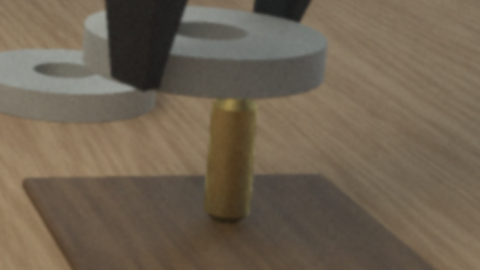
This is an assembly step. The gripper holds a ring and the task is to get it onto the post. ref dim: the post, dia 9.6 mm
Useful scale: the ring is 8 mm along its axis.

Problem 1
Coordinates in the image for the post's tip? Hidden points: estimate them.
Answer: (235, 95)

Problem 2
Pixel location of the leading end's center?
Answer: (202, 67)

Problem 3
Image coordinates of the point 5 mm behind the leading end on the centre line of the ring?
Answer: (204, 43)

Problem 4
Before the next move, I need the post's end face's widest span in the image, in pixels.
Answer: 28 px

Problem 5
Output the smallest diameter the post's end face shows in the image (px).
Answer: 7 px

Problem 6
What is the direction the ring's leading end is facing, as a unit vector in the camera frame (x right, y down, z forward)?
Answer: [-0.07, 0.99, 0.13]

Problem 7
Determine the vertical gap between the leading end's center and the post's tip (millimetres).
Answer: 5.5 mm

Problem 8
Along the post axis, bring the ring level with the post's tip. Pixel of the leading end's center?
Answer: (200, 93)

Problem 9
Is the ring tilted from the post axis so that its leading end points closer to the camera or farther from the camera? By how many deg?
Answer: 0°

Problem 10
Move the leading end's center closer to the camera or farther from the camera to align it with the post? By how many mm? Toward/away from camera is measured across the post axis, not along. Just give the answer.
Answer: Farther, 0.9 mm
